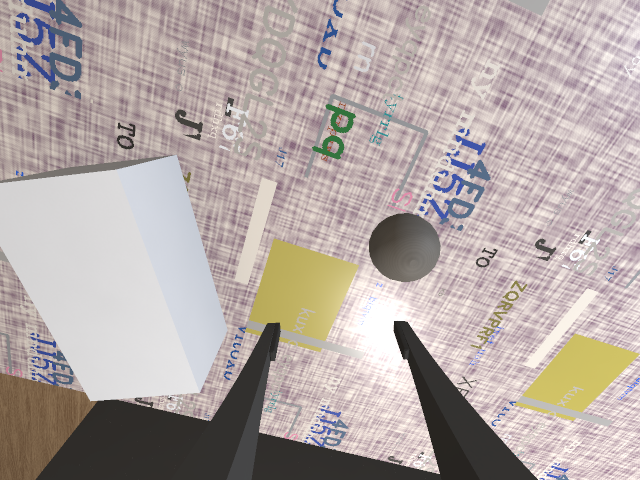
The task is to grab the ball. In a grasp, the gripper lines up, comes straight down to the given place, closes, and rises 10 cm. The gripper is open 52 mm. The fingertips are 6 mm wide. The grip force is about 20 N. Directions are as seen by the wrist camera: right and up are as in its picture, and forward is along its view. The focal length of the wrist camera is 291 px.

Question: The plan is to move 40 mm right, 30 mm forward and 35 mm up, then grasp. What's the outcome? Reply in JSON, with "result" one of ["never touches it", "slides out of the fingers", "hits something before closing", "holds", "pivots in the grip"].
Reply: {"result": "holds"}

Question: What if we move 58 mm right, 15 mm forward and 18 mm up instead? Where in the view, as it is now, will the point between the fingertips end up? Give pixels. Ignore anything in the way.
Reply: [447, 282]

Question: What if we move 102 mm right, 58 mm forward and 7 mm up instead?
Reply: [486, 288]
